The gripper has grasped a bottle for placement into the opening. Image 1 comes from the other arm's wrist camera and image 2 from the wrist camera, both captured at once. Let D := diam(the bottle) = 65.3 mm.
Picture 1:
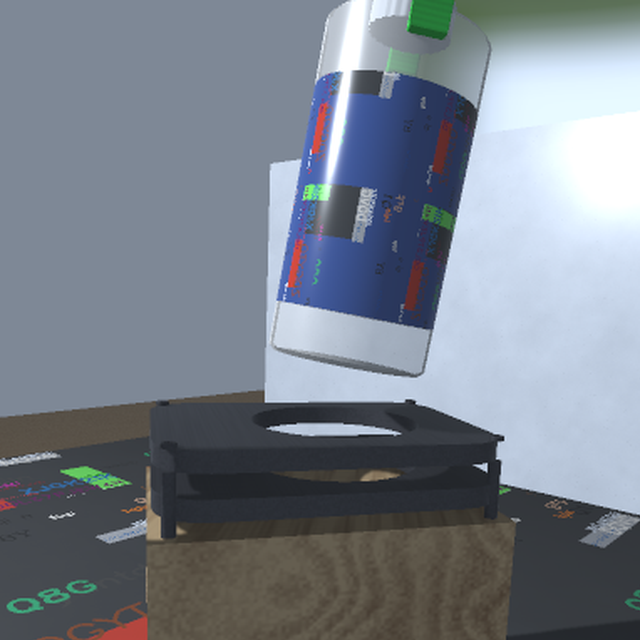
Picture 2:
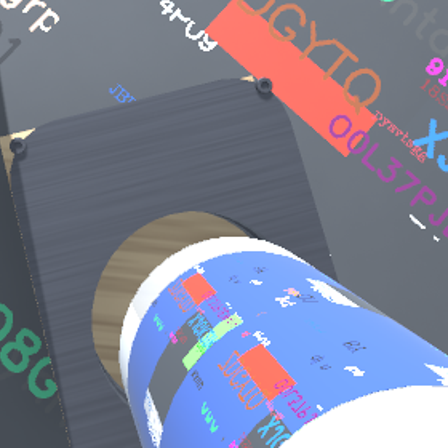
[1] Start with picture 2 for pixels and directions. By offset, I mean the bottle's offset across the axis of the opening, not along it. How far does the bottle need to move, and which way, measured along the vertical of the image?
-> 3.8 mm toward the top

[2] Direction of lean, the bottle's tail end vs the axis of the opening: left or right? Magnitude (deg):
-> Right, 1 degree

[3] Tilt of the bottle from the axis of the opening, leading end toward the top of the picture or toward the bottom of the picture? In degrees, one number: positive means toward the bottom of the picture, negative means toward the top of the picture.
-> -9

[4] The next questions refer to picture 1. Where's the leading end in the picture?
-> [345, 362]

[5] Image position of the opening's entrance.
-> [334, 420]

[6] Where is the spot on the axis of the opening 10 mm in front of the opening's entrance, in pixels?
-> [335, 396]

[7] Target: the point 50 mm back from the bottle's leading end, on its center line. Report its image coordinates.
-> [369, 241]

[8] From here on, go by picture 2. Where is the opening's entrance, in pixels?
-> [199, 321]

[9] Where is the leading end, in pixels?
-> [231, 349]

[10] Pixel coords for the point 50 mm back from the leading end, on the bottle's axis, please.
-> [294, 433]

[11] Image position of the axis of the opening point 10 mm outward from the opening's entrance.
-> [206, 326]

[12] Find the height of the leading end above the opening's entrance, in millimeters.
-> 24.0 mm

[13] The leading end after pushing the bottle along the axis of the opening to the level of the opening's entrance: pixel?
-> [212, 333]

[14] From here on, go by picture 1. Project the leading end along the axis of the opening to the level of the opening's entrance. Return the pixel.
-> [343, 418]

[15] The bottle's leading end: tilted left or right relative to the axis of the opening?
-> Left

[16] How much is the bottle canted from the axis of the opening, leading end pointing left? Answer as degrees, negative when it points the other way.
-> +9

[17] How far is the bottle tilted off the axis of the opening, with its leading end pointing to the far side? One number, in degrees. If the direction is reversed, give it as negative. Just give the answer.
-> -2

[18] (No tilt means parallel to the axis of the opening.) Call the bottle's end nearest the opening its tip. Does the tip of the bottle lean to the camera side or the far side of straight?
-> It leans to the camera side, by 2°.
